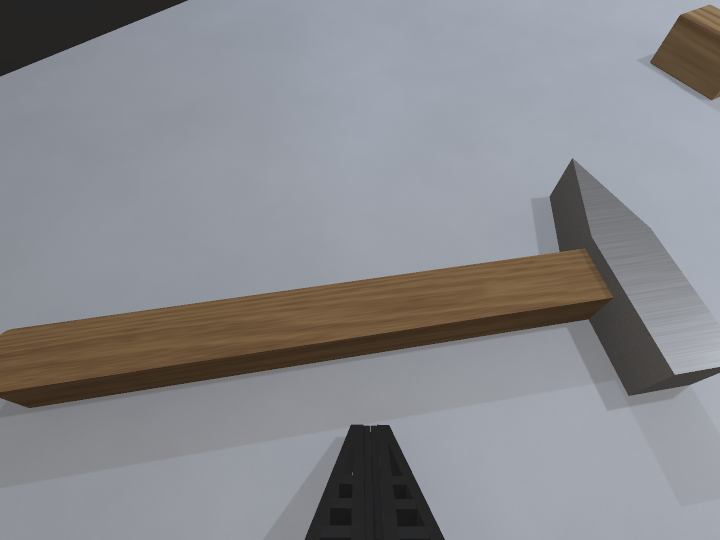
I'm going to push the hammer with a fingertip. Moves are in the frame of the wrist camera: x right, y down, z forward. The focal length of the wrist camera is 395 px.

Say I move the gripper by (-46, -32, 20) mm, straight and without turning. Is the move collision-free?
No.

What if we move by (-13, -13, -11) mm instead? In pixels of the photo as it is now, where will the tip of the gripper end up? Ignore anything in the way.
(328, 407)

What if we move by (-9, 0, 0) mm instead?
(342, 435)

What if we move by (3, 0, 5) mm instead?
(377, 429)
